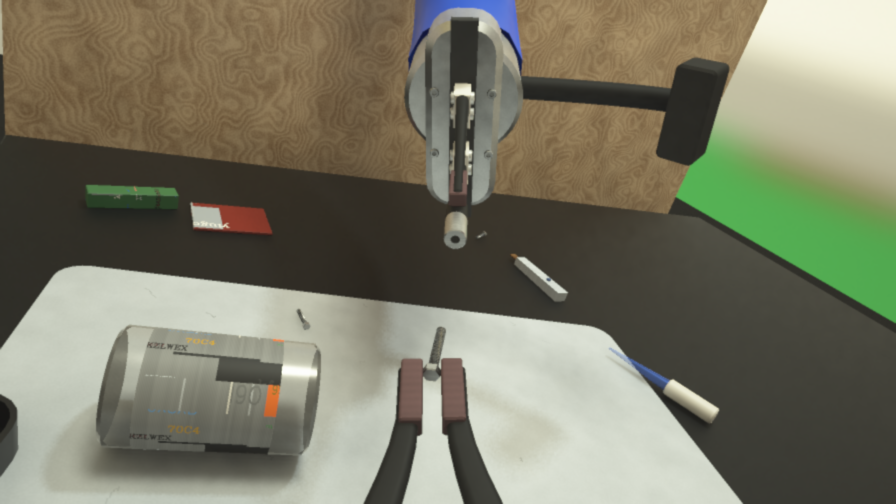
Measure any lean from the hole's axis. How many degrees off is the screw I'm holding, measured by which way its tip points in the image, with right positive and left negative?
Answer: 6°
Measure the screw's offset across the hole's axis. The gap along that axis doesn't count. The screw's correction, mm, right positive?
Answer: 3 mm
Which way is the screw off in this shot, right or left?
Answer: It's off to the left.
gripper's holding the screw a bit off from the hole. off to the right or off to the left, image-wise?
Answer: to the left
